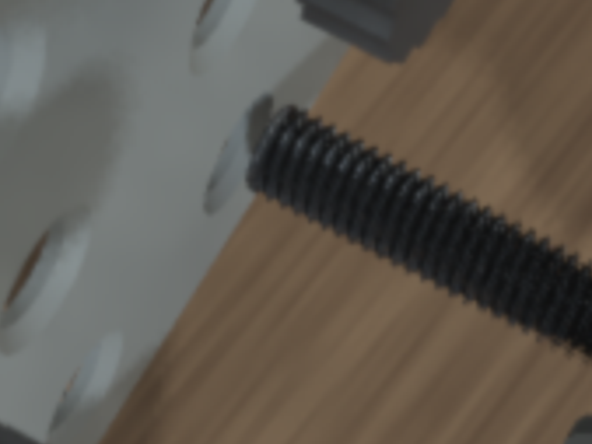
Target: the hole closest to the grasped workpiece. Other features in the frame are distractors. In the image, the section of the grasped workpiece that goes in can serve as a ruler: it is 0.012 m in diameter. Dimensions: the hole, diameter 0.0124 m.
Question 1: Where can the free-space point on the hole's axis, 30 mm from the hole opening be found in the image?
(459, 269)

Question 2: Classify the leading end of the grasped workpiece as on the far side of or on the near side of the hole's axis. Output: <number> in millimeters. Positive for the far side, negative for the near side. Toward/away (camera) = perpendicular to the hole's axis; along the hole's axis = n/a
1

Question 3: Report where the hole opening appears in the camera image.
(238, 154)

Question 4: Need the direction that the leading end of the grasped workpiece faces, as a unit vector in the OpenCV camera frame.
[-0.86, -0.48, 0.19]

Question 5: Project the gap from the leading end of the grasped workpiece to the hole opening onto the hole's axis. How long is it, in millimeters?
3 mm

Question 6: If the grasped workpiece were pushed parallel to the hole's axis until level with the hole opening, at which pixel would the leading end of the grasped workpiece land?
(250, 136)

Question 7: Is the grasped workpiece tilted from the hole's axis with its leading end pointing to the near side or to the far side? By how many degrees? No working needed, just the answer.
far side, 2 deg

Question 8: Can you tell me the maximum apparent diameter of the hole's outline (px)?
103 px

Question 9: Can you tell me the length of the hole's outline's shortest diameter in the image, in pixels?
25 px

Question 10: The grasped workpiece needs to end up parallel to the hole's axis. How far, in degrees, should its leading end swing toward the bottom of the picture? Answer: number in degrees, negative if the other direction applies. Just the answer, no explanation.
0

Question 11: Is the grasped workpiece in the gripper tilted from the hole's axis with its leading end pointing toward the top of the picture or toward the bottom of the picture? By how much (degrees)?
0 deg

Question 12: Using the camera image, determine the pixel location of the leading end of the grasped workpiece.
(269, 145)
